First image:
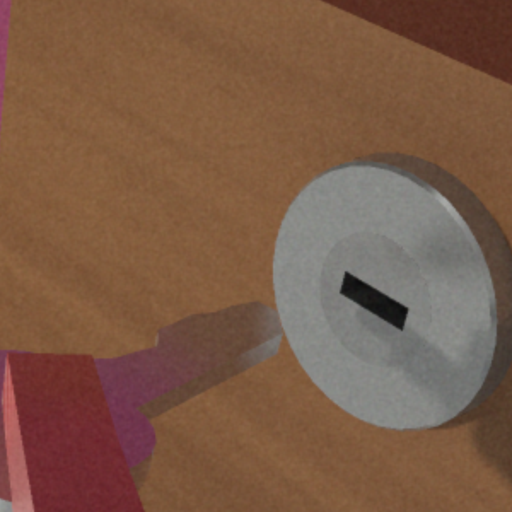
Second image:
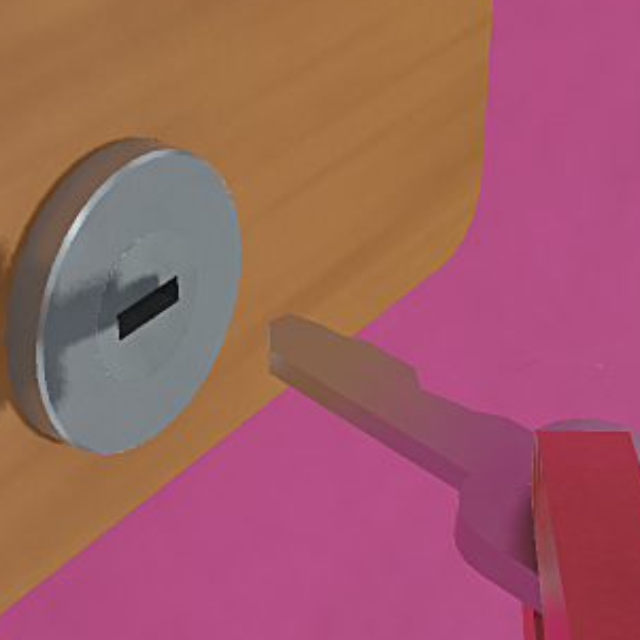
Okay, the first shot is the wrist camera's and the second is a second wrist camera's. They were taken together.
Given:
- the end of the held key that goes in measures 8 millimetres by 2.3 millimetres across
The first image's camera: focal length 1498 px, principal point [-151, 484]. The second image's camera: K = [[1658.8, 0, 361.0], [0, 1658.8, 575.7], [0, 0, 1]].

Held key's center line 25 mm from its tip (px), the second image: [500, 463]
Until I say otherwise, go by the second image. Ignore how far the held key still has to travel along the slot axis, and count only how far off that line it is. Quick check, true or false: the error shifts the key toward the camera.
False
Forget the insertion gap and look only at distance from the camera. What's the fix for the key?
Move it toward the camera.
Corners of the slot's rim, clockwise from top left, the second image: [116, 314], [177, 274], [178, 300], [119, 341]
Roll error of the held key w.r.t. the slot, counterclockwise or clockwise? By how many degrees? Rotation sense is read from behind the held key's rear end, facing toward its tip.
Clockwise, 1 degree
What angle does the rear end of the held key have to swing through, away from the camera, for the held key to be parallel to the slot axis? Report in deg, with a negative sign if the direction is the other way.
+5
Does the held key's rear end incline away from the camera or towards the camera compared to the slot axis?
Towards
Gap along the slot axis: 11.5 mm
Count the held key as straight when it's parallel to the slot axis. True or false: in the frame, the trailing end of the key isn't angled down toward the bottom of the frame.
False
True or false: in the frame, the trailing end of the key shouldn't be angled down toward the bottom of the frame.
True
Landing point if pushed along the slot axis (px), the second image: [174, 290]
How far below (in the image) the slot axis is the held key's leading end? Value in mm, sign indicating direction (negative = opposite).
-2.2
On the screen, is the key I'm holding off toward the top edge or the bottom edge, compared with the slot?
top
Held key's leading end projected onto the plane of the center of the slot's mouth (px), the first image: [346, 284]
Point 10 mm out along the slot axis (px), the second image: [239, 342]
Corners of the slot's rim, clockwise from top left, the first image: [345, 270], [409, 308], [402, 331], [339, 293]
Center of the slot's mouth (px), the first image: [373, 300]
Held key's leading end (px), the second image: [277, 329]
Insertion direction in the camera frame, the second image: [-0.83, -0.37, 0.42]
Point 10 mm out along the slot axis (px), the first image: [302, 329]
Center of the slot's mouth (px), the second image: [148, 307]
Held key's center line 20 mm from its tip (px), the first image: [133, 381]
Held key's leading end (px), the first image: [264, 316]
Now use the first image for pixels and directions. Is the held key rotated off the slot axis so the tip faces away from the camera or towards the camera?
Away
